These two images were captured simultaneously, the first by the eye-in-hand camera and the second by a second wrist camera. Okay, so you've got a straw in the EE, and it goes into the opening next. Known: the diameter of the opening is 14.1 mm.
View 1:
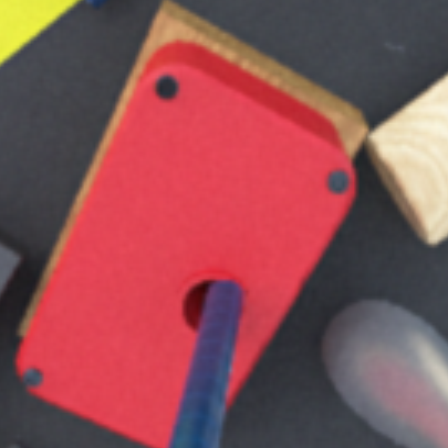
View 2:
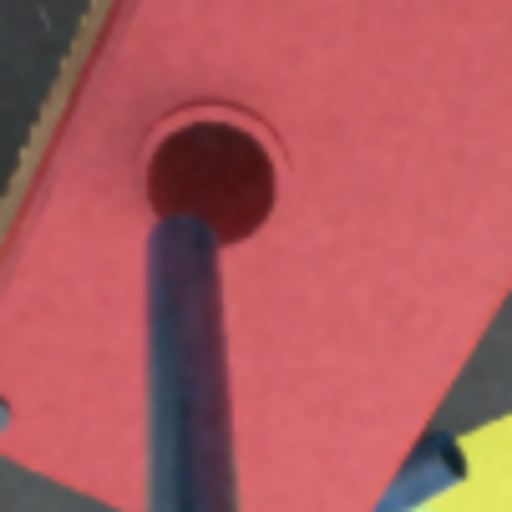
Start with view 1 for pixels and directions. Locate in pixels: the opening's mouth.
[212, 308]
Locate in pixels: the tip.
[226, 296]
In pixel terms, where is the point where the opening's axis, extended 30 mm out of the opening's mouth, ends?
[210, 365]
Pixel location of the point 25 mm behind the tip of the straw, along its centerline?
[215, 342]
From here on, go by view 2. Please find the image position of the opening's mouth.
[211, 185]
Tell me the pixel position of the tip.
[181, 250]
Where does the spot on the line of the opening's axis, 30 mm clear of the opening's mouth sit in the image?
[196, 300]
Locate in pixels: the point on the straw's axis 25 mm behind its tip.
[186, 354]
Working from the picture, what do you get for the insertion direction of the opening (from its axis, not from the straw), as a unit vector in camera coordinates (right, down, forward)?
[0.02, -0.59, 0.81]
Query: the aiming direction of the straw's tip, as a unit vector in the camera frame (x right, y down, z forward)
[-0.06, -0.59, 0.80]
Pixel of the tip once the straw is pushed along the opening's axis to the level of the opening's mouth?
[185, 230]
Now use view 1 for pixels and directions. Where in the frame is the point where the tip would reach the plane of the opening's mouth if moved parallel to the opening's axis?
[226, 287]
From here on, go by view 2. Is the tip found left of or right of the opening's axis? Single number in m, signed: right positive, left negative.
-0.002
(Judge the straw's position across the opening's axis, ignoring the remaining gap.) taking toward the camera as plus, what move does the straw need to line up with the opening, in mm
+6 mm
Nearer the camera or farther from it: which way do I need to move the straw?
Nearer the camera.
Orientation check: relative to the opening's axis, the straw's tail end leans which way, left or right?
Right
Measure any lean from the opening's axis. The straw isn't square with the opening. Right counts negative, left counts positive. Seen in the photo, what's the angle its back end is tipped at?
-4°
